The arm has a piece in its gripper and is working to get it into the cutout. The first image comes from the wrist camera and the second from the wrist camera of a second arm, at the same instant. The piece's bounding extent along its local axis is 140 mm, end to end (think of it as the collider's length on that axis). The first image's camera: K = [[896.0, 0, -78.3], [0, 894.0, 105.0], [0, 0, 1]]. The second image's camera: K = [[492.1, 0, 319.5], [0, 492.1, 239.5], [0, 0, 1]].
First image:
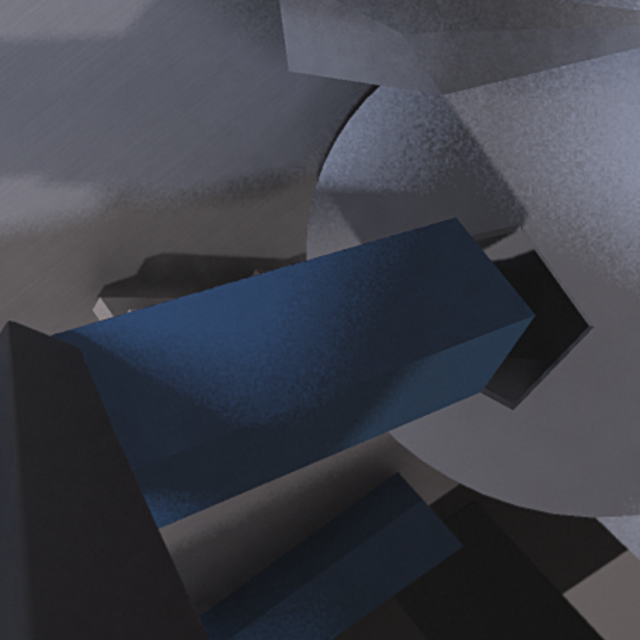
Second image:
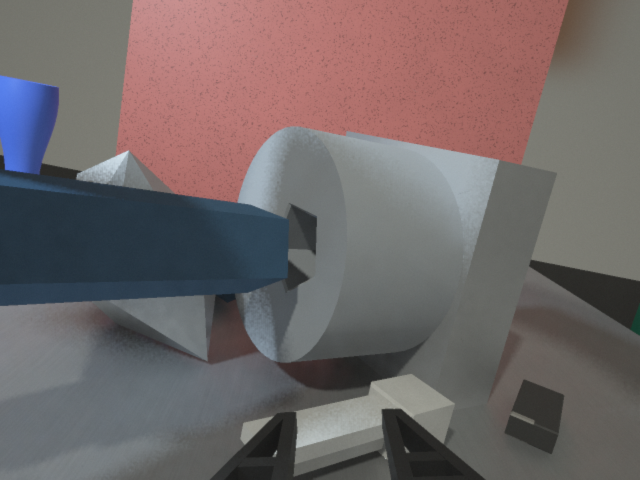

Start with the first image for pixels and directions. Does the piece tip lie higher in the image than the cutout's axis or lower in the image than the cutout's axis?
higher

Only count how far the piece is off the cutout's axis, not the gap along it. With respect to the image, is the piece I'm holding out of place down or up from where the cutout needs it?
up

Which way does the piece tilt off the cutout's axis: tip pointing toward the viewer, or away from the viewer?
toward

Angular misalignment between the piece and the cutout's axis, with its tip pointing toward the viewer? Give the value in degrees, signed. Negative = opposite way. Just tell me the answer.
+7

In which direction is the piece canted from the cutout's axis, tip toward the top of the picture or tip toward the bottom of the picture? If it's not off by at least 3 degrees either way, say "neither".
up

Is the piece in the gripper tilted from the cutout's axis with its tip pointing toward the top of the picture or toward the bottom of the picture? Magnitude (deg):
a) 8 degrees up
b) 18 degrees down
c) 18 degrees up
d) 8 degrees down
c

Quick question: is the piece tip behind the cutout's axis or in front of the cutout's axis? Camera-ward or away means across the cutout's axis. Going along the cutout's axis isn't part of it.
behind

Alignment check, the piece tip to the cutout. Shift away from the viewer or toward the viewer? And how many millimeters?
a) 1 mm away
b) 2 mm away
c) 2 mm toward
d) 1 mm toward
d
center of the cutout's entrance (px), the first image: (485, 311)
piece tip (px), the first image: (441, 300)
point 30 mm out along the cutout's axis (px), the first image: (400, 301)
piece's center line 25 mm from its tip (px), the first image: (353, 331)
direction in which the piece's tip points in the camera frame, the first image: [0.90, -0.14, 0.42]
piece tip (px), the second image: (259, 248)
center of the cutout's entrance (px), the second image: (294, 247)
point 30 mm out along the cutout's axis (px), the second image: (223, 243)
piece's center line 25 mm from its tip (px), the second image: (207, 246)
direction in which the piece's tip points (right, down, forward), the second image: [0.61, 0.05, 0.79]
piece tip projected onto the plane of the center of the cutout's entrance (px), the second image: (293, 250)
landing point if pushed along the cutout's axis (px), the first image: (481, 305)

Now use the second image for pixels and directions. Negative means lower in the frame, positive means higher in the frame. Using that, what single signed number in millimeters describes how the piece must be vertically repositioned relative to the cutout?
+1 mm

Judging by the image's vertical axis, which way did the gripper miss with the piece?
Down
